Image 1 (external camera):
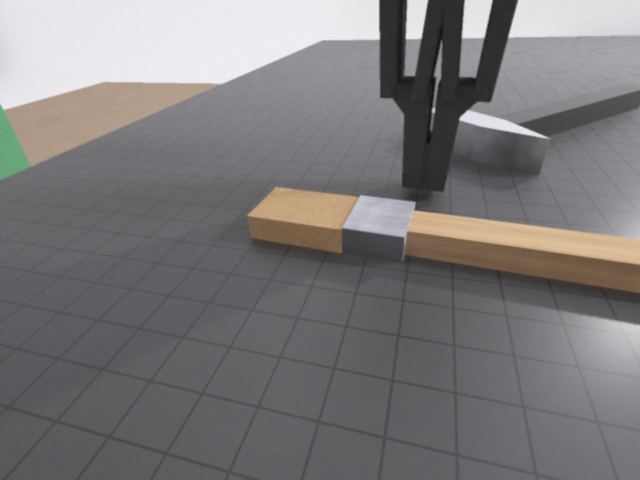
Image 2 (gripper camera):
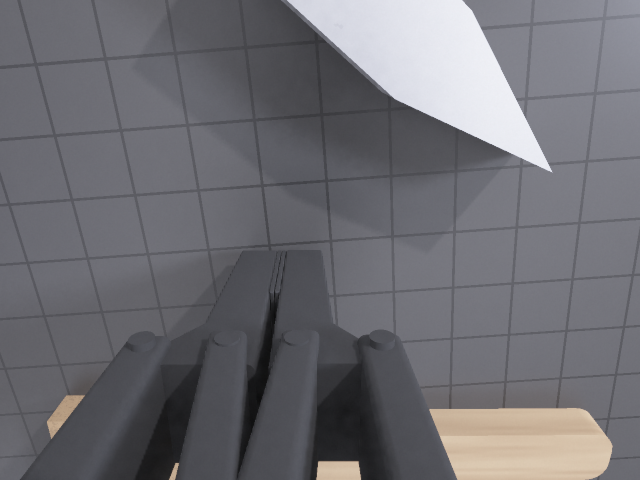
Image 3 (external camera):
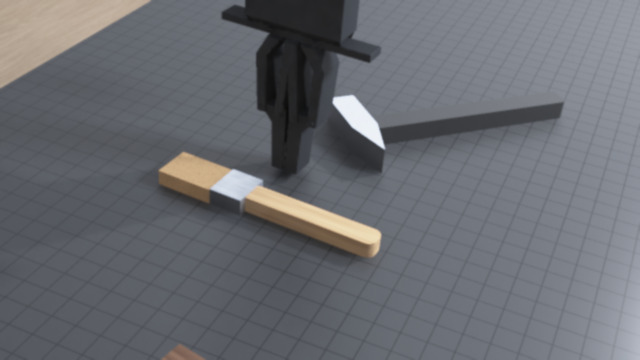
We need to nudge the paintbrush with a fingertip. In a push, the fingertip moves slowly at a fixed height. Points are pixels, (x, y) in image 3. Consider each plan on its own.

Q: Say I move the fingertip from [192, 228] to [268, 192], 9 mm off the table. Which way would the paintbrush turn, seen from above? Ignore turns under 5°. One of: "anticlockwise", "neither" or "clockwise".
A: neither

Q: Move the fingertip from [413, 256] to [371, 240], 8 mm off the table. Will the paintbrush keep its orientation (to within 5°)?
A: Yes
